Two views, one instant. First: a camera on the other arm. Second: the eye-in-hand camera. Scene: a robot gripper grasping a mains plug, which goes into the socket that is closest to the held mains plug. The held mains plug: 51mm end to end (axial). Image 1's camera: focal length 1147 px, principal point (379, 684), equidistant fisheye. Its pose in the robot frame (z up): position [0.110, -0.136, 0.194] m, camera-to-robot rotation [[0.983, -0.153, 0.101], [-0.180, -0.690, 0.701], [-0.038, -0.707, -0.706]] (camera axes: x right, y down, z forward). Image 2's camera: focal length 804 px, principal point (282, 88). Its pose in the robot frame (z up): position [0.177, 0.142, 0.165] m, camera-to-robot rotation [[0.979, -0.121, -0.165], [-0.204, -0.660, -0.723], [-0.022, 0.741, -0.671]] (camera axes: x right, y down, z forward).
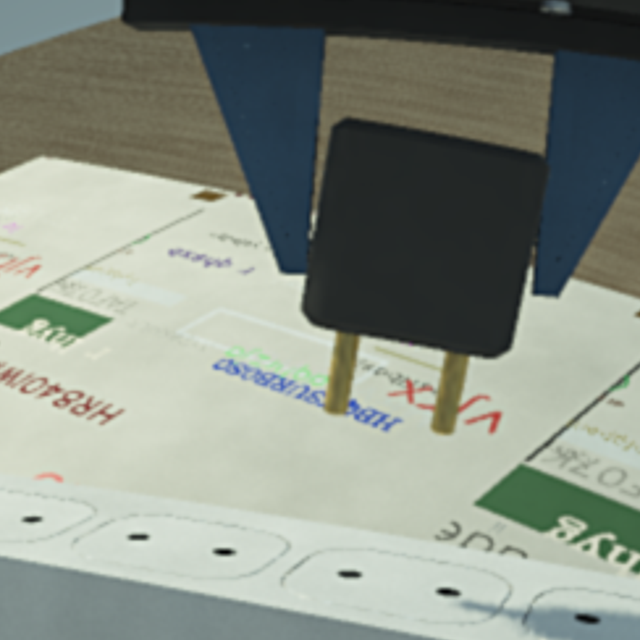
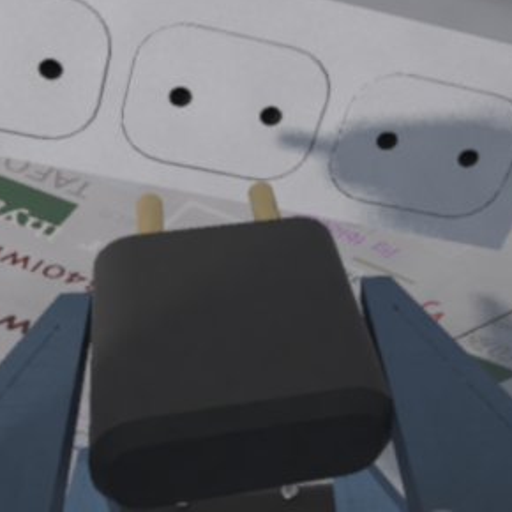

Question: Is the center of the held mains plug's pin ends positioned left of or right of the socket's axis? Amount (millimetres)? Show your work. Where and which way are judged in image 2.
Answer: Leading end at (205, 196), socket at (226, 106)
Gap along the axis ≈ 29.9 mm
Pushed straight in, it lands at (205, 110)
Its miss has a component of 21.1 px left
Scale that way ≈ 4.92 px/mm
Offset = 21.1 / 4.92 = 4.3 mm
Answer: Left, 4.3 mm

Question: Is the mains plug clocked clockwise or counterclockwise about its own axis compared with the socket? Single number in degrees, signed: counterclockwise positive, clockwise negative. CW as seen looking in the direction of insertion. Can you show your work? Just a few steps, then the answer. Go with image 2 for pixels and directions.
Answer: Across its leading end, its midline runs from (136, 203) to (271, 189)
Matched to the socket, that would run from (137, 187) to (269, 204)
So it's rolled about 16° counterclockwise
Answer: +16

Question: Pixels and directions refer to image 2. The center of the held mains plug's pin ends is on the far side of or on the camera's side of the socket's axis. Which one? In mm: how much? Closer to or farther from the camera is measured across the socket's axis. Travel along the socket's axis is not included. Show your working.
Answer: Image 2: leading end at (205, 196), socket at (226, 106)
Image 1: leading end at (388, 422), socket at (398, 583)
Let g be the gap along the axis, d the offset away from image 2's camera, and s the offset to the right in image 2
s ≈ -4.3 mm
In image 2 it looks 15.1 mm out along the axis: 0.48 g + 0.87 d + 0.02 s = 15.1
In image 1 it looks 27.9 mm out along the axis: 0.94 g - 0.34 d = 27.9
Solving: g = 30.0 mm, d = 0.9 mm
Answer: Far side, 0.9 mm

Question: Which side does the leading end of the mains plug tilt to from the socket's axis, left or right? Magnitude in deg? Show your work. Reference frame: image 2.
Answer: Leading end at (205, 196)
50 mm back along its center line: (248, 452)
If it were straight, that would be at (204, 446)
The difference has a component of 43.1 px right
At about 8.58 px/mm, that's 43.1 / 8.58 = 5.0 mm
Its tail end leans asin(5.0 / 50) = 6° that way, so its leading end points left
Answer: Left, 6 degrees

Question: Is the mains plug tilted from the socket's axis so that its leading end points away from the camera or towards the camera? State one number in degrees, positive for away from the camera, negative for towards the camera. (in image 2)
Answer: -2
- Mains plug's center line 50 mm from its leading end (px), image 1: (442, 141)
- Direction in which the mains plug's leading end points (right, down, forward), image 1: [-0.18, 0.87, 0.45]
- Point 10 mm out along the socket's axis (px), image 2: (227, 131)
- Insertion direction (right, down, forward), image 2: [-0.08, -0.46, 0.88]
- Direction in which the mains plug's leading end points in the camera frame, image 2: [-0.18, -0.49, 0.85]
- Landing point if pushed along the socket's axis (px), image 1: (375, 582)

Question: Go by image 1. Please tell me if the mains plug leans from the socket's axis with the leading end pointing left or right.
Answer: Left

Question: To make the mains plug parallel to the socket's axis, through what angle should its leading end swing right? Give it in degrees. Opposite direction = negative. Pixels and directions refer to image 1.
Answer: +6
